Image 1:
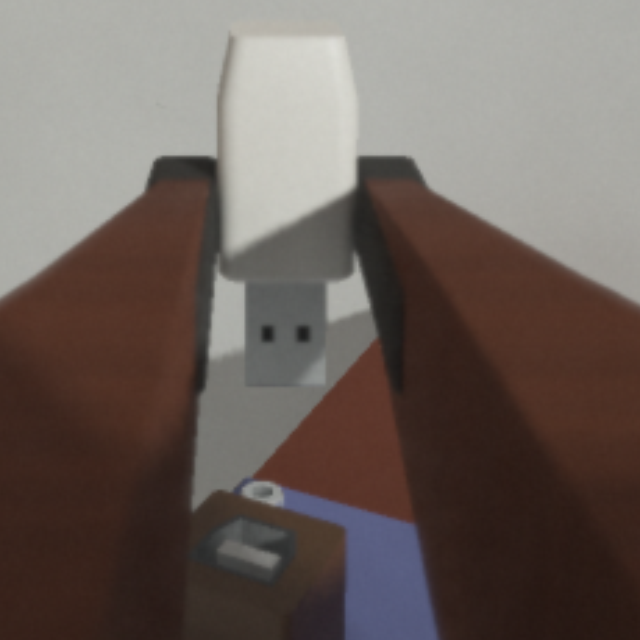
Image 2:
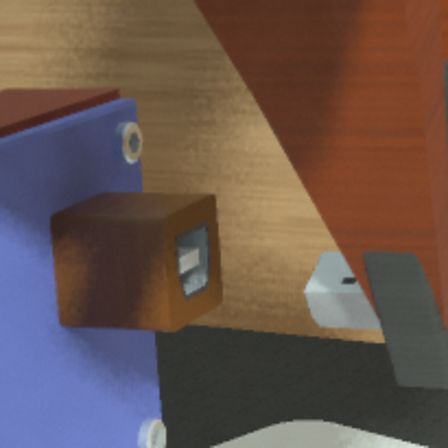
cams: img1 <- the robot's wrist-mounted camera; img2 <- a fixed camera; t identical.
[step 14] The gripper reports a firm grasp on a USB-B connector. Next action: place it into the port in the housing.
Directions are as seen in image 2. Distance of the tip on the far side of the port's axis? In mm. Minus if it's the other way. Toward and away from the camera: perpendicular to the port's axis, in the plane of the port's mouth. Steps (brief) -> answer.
Image 2: tip at (318, 291), port at (194, 261)
Image 1: tip at (284, 370), port at (248, 546)
Let g be the gap along the axis, d the offset away from image 2's camera, and s the offset downward in image 2
s ≈ 3.4 mm
In image 2 it looks 16.4 mm out along the axis: 0.9 g + 0.44 d = 16.4
In image 1 it looks 3.6 mm across the axis (right is positive): -0.74 d + 0.67 s = 3.6
Solving: g = 19.1 mm, d = -1.8 mm
=> -1.8
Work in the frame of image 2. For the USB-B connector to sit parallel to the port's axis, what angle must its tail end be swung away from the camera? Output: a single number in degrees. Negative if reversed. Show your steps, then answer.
If it were straight, the USB-B connector would be seen about 68° from end-on
It's seen about 68° from end-on
Its tail end leans 68 - 68 = 0°
=> 0
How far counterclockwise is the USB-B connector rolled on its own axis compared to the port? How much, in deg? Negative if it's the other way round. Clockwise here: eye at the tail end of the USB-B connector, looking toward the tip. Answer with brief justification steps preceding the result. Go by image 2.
Across its tip, its midline runs from (312, 270) to (324, 312)
Matched to the port, that would run from (317, 264) to (320, 318)
So it's rolled about 27° counterclockwise
=> 27
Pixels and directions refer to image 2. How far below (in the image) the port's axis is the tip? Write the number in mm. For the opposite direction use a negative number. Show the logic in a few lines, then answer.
Tip at (318, 291), port at (194, 261)
Gap along the axis ≈ 19.1 mm
Pushed straight in, it lands at (187, 286)
Its miss has a component of 25.4 px down in the image
Scale that way ≈ 7.43 px/mm
Offset = 25.4 / 7.43 = 3.4 mm
=> 3.4
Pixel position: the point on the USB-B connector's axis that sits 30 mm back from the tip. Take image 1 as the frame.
(285, 83)
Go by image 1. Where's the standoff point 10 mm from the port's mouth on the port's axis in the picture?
(248, 459)
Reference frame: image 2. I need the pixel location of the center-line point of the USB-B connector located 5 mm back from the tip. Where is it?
(354, 293)
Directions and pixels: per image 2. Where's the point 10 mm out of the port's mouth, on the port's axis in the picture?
(261, 263)
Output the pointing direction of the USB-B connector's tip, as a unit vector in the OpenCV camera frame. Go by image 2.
[-0.94, -0.02, 0.34]
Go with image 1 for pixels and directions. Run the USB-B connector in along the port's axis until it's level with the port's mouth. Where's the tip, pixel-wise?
(282, 538)
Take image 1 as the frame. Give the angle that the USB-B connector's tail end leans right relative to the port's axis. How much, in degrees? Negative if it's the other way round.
0
